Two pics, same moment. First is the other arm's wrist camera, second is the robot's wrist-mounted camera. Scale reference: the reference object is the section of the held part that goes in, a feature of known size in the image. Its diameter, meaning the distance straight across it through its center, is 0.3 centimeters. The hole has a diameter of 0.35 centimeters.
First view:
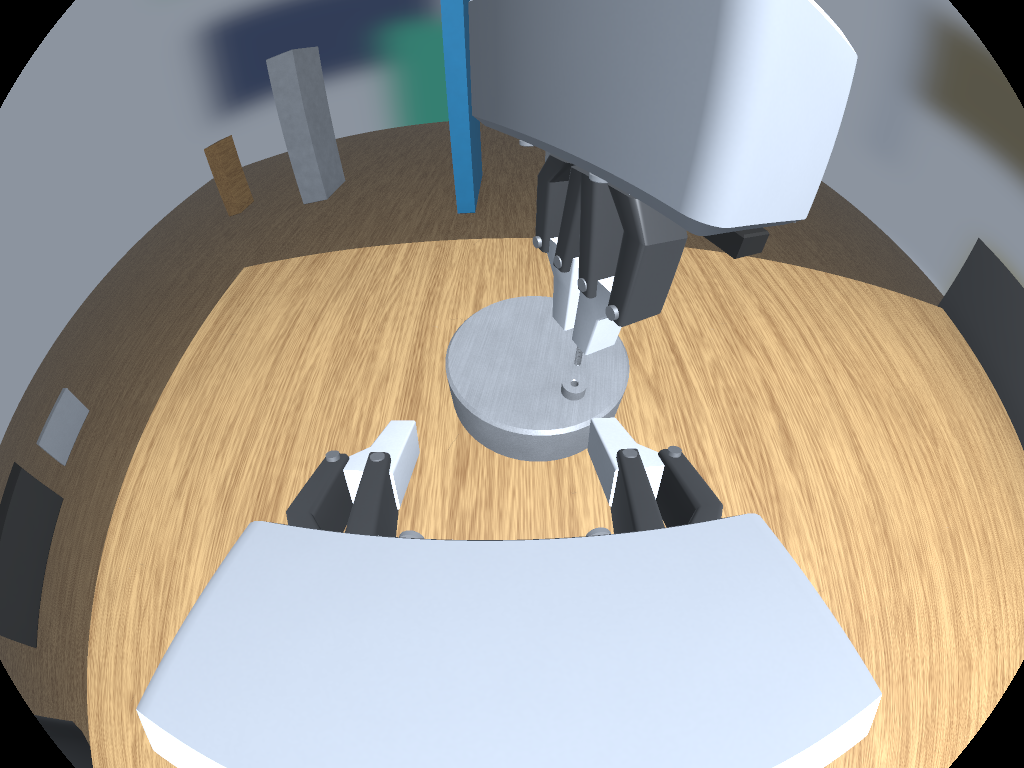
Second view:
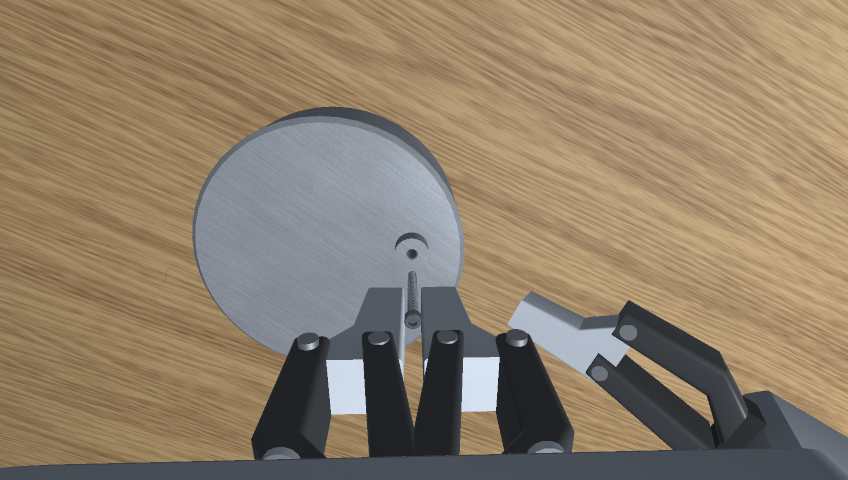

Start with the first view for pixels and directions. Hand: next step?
Shift the held part 0.6 mm to the far side. Then guide it straight in.
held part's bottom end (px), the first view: (577, 363)
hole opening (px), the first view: (574, 383)
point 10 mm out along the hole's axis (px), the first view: (577, 369)
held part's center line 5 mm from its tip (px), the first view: (578, 356)
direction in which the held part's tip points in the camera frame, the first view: [0.02, 0.61, 0.79]
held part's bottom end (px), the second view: (412, 274)
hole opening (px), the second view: (411, 254)
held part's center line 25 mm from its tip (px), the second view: (412, 316)
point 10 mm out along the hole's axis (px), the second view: (411, 266)
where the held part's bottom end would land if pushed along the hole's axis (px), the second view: (412, 256)
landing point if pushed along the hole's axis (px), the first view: (573, 383)
